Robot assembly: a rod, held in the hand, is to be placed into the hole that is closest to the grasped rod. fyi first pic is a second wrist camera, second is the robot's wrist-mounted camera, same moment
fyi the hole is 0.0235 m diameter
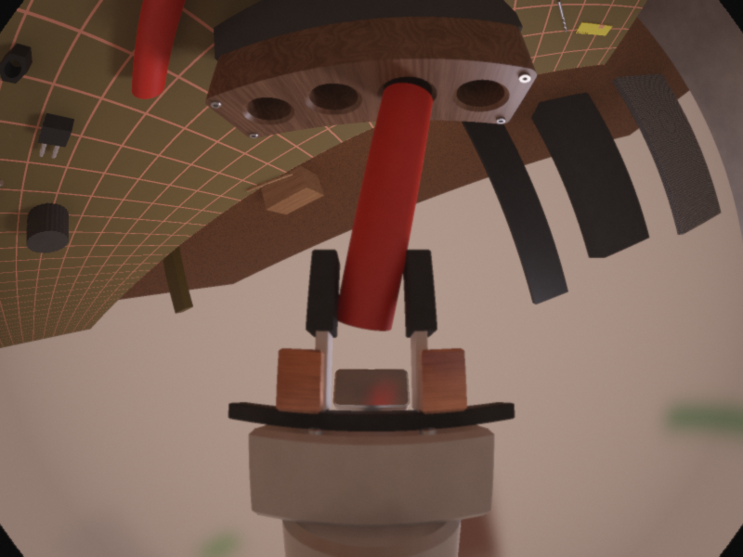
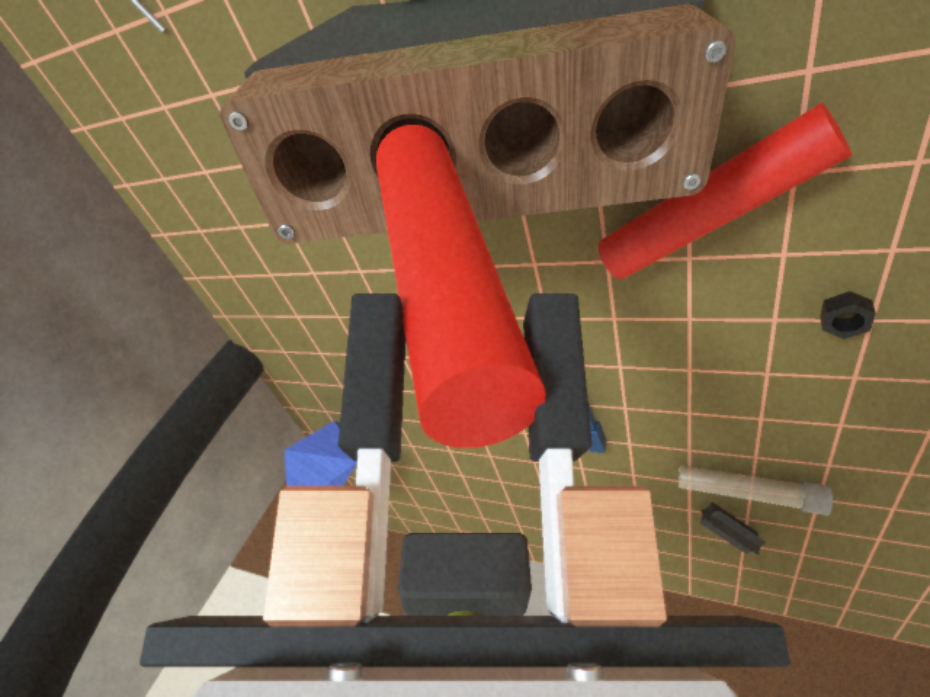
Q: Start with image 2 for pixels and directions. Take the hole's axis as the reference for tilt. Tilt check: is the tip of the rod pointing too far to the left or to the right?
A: left
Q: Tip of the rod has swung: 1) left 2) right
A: 1
